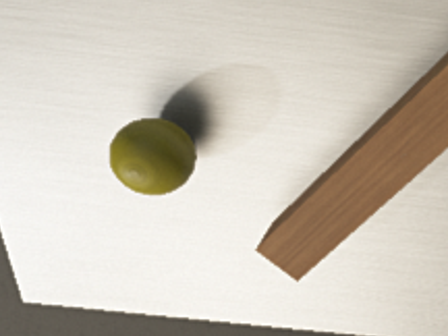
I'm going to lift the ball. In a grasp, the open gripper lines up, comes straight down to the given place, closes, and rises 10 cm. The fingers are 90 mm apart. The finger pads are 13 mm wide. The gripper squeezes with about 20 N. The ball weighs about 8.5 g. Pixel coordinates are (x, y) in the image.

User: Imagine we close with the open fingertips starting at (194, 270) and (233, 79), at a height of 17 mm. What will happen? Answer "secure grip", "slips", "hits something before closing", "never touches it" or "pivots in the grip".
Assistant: never touches it
